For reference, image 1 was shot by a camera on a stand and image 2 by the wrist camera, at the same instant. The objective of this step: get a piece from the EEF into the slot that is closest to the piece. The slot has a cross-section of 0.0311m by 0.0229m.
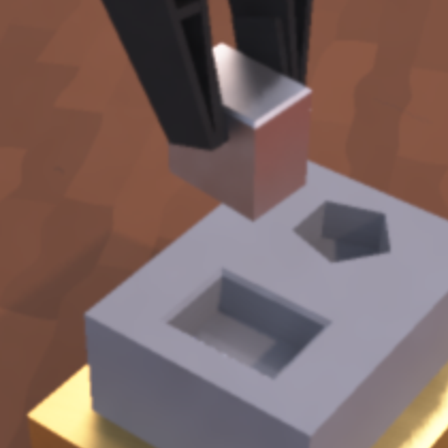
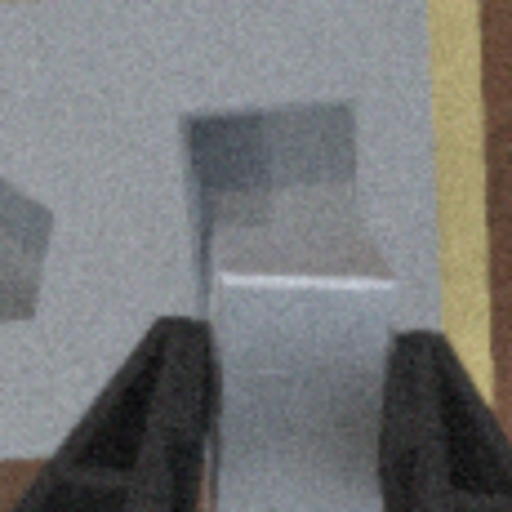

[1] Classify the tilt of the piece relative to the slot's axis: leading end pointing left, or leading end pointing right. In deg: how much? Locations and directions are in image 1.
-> Right, 2 degrees
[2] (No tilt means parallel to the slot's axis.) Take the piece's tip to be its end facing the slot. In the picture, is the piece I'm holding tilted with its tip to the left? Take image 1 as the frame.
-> No
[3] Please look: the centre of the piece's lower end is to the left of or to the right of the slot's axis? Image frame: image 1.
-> Left
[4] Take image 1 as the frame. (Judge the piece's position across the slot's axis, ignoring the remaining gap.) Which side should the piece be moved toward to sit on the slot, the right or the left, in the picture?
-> right
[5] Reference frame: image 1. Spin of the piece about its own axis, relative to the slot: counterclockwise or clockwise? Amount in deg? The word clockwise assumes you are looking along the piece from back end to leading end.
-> Clockwise, 7 degrees
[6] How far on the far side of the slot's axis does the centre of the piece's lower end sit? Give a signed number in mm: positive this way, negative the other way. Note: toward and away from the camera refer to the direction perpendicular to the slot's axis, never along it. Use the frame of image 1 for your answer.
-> 2.6
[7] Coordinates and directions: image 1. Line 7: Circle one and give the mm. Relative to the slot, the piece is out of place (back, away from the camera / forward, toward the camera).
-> Back, away from the camera, 2.6 mm
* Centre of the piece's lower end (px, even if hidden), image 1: (237, 180)
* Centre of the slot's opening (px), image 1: (246, 321)
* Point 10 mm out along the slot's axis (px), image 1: (248, 289)
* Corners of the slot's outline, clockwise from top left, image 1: (166, 319), (222, 271), (326, 322), (272, 375)
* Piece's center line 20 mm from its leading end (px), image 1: (237, 101)
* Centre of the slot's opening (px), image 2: (278, 224)
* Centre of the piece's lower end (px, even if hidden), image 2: (283, 334)
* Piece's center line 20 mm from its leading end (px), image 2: (297, 391)
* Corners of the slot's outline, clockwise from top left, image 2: (187, 120), (353, 106), (366, 323), (207, 335)
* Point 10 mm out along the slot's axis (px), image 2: (278, 239)
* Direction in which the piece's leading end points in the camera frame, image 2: [-0.04, -0.27, 0.96]
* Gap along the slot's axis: 38.1 mm
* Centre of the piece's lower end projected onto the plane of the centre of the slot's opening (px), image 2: (281, 258)
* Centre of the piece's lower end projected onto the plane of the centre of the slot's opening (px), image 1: (229, 312)
